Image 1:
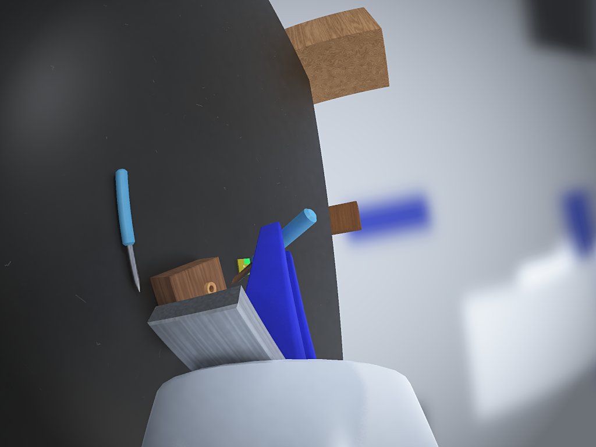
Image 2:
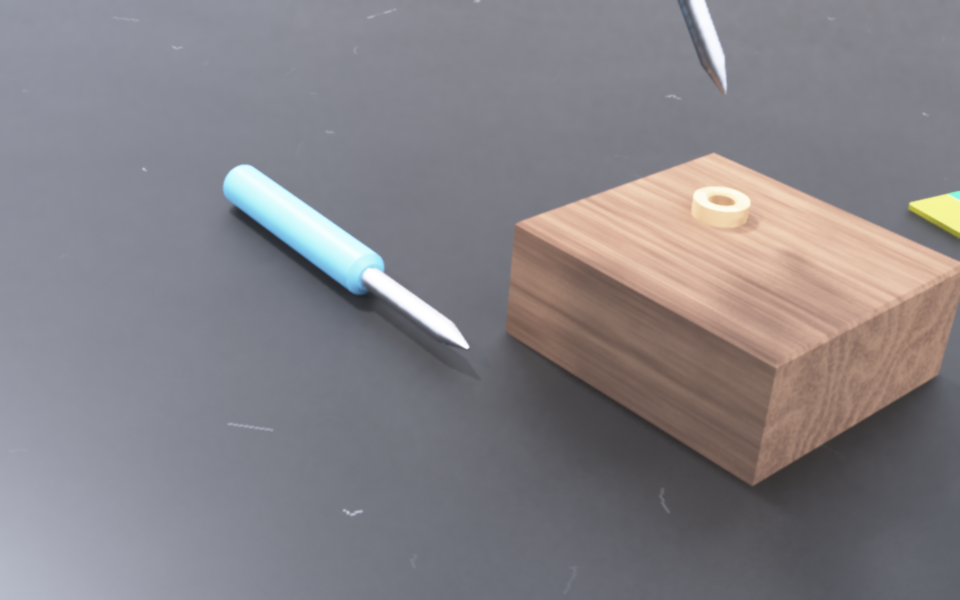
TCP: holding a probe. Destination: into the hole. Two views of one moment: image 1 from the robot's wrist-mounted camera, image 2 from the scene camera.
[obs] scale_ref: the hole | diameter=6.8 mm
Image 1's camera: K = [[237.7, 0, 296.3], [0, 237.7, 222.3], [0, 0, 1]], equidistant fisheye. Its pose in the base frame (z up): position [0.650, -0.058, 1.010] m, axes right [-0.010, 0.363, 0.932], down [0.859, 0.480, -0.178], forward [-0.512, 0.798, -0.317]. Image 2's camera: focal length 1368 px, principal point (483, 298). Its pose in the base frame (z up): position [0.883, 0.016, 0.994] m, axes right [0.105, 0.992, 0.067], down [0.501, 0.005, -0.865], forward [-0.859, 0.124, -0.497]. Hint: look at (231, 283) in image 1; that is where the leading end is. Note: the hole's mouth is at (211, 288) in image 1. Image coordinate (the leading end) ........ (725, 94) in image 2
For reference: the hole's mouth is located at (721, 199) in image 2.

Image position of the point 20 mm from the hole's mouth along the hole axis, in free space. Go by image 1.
(228, 288)

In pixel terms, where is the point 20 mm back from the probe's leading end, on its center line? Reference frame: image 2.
(695, 13)

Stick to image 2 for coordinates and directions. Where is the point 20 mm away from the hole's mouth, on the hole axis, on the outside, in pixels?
(735, 121)

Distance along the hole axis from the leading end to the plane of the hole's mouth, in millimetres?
25.2 mm

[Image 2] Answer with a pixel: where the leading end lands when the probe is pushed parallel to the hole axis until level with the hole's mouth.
(708, 193)

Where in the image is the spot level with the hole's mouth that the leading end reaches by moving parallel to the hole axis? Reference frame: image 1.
(210, 285)

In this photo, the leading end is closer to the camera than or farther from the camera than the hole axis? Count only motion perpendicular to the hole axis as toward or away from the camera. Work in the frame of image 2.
farther

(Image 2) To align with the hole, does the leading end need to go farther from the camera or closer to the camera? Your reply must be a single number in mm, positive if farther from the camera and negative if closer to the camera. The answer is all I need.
-2.2

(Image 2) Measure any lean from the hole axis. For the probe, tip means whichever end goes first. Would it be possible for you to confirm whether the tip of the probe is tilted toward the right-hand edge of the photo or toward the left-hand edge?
It is tilted toward the right-hand edge.

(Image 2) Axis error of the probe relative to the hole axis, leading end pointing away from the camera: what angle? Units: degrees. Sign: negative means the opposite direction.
-8.4

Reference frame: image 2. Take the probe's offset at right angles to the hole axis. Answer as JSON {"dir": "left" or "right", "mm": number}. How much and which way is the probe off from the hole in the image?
{"dir": "left", "mm": 3.3}

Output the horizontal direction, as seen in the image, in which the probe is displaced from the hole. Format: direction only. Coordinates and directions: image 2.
left

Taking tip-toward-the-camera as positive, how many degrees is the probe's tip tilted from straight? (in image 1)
-19.5 degrees
